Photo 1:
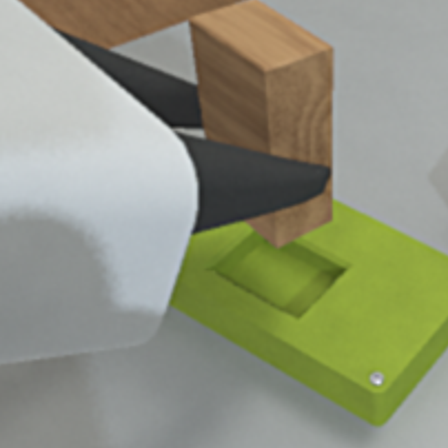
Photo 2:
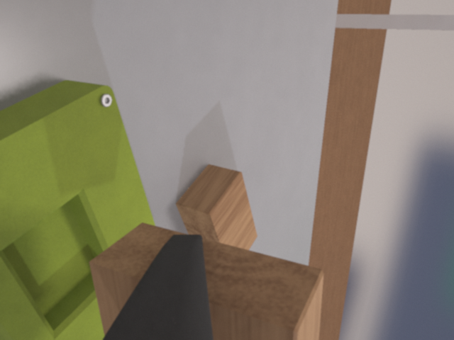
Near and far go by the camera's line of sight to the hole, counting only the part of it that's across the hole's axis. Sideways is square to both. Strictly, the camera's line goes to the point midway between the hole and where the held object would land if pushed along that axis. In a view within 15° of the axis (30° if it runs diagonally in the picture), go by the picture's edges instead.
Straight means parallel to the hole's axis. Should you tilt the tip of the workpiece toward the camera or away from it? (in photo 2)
away

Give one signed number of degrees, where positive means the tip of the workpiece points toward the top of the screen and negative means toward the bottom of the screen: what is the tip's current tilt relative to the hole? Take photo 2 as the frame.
-5

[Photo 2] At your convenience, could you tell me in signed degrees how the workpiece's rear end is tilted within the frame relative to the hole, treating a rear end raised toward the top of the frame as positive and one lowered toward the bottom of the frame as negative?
+5°

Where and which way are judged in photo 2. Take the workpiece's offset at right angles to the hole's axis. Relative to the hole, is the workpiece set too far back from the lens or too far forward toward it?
Too far back from the lens, 1 mm.

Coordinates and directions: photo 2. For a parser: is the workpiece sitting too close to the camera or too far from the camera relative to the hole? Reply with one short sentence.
It is too far from the camera.

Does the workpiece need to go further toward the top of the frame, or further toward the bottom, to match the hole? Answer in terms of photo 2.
Further toward the bottom

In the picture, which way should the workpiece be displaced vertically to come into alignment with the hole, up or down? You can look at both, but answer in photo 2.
Down

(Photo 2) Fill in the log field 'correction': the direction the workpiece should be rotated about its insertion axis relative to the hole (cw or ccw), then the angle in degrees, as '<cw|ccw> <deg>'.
ccw 12

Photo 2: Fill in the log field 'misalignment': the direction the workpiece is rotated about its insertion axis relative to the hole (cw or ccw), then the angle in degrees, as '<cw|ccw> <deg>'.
cw 12

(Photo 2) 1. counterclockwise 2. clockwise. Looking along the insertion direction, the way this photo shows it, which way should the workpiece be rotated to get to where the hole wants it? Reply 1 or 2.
1
